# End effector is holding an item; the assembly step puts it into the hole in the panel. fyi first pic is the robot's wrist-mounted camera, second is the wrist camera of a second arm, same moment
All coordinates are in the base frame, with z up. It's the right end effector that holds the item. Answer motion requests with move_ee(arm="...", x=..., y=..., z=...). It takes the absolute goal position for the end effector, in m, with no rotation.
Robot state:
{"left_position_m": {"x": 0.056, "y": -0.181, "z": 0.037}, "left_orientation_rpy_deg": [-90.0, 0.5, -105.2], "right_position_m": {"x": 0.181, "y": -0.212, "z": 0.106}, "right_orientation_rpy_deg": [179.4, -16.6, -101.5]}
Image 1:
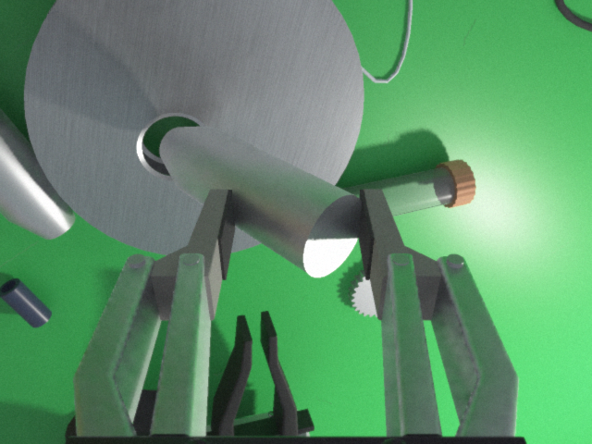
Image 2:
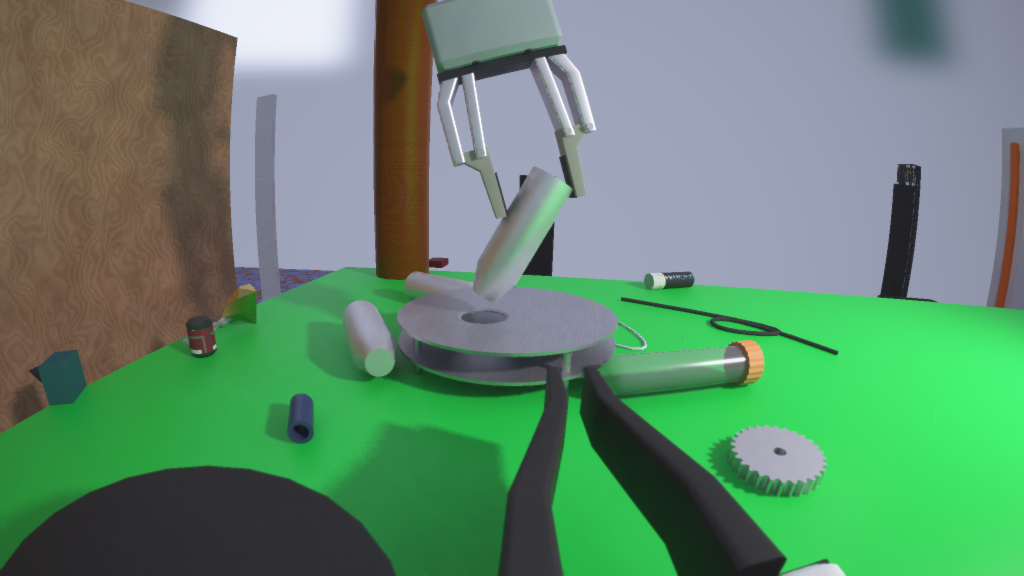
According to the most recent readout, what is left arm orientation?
[-90.0, 0.5, -105.2]
